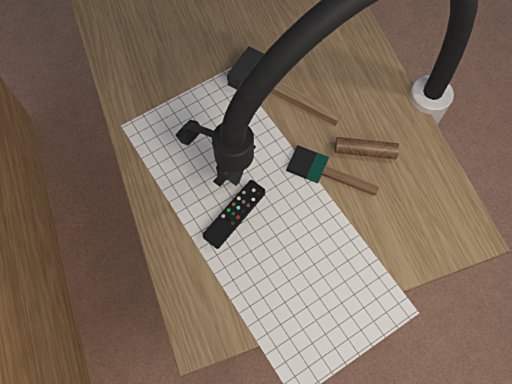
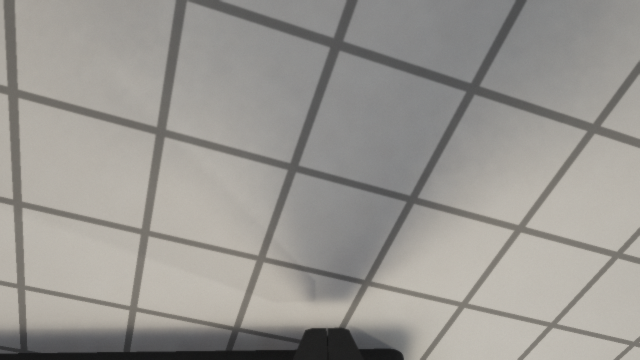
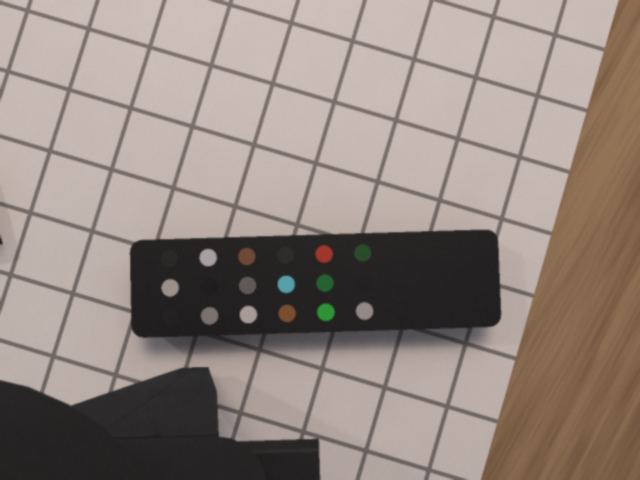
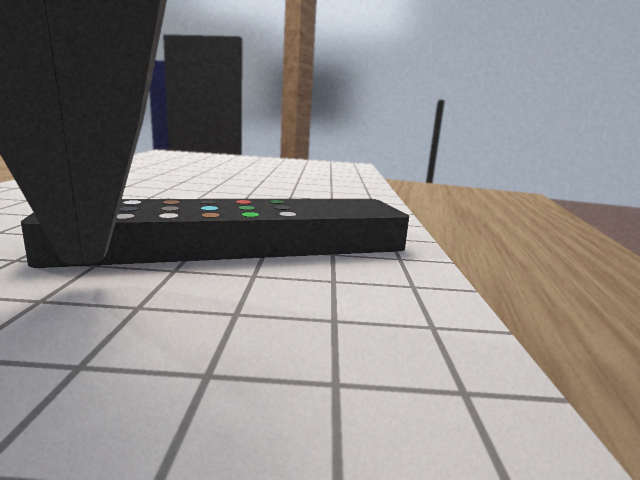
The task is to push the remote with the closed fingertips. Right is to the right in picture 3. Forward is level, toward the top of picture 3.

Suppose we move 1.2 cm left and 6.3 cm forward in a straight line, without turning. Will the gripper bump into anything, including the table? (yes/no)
yes
